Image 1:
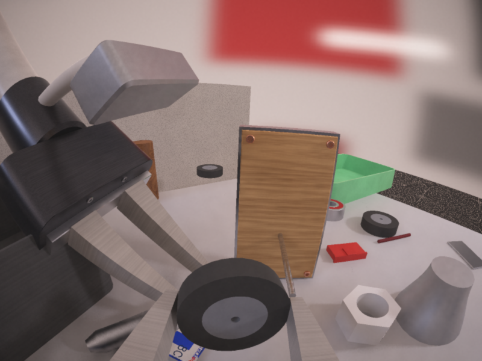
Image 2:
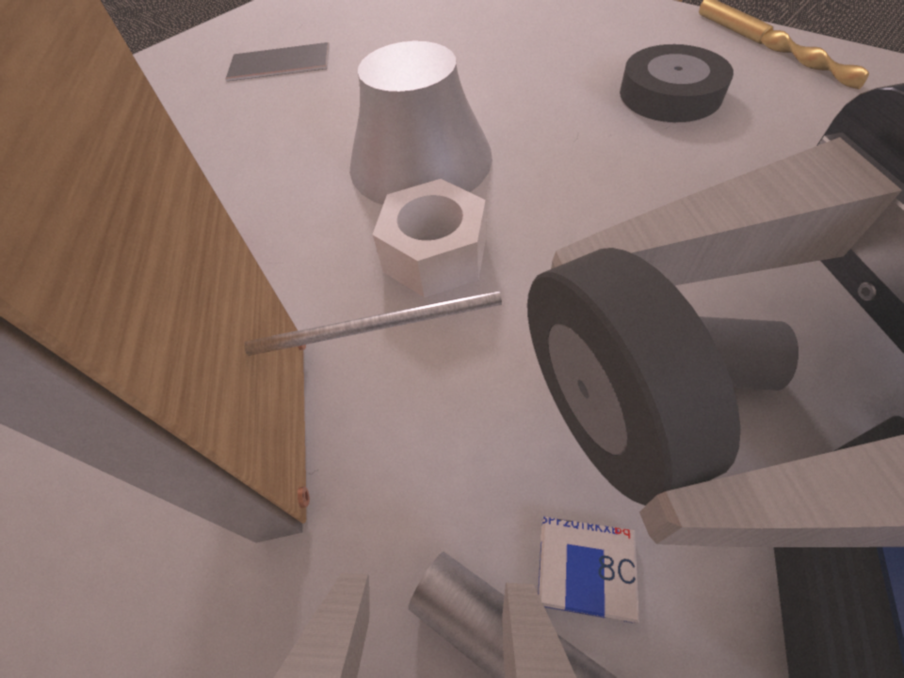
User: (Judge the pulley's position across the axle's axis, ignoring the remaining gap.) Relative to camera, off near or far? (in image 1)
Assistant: Near
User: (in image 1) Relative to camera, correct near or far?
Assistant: Far
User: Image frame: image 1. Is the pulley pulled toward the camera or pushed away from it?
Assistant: pulled
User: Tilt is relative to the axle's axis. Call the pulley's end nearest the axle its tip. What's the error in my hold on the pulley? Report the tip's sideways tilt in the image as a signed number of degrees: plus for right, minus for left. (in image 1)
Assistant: -11.7°
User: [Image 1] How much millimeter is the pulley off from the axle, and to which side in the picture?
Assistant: 30.8 mm to the left
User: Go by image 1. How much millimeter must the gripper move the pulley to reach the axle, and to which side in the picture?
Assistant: 30.8 mm to the right
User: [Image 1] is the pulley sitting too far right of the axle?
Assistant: no
